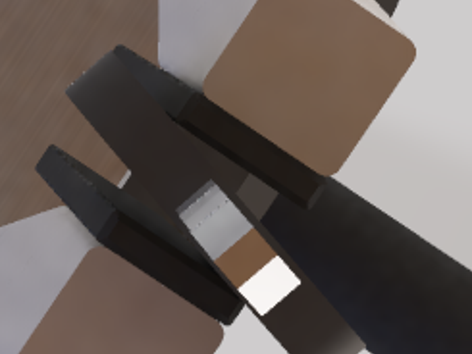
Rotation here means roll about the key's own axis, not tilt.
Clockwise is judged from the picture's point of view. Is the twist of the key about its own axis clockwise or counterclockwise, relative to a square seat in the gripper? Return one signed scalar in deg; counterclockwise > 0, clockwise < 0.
-15
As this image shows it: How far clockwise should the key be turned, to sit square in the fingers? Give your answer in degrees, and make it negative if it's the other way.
-15
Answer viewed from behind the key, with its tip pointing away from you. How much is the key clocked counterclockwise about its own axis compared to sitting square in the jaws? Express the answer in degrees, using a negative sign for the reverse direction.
15
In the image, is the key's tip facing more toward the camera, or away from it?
Toward
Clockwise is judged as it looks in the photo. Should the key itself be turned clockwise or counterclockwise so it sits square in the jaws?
Counterclockwise
